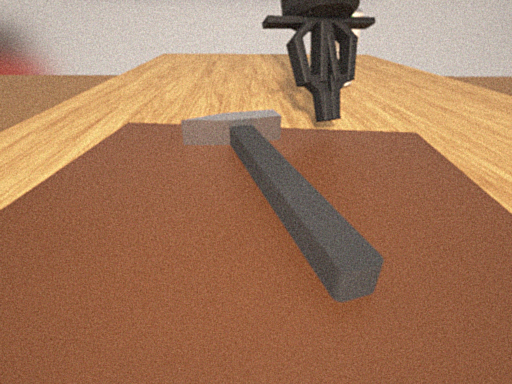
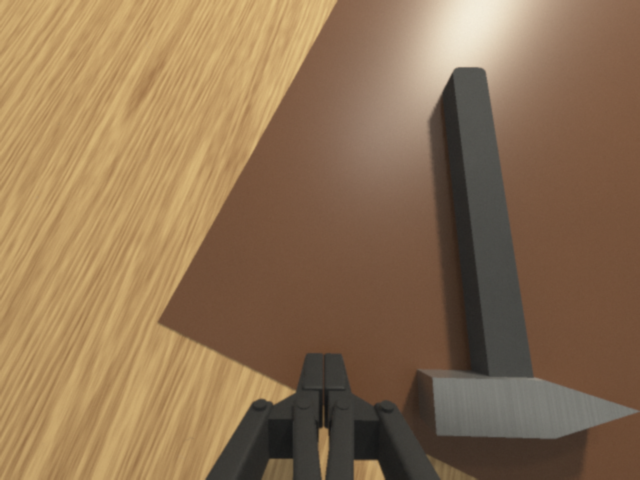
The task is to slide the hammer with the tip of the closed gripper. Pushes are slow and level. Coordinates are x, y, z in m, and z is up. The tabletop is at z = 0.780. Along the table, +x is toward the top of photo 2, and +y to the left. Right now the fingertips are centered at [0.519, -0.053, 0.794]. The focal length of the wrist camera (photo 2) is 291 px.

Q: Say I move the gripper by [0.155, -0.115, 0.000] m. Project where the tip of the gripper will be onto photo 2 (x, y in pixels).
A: [512, 94]

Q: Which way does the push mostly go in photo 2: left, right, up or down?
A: up

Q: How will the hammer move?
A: It slides, and turns clockwise by about 15° (seen from above).

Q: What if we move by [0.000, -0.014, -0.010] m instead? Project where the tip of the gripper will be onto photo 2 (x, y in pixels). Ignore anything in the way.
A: [351, 367]

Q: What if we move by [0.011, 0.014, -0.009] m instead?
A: [296, 344]

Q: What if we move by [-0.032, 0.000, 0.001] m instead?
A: [324, 450]

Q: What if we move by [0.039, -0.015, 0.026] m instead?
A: [358, 281]
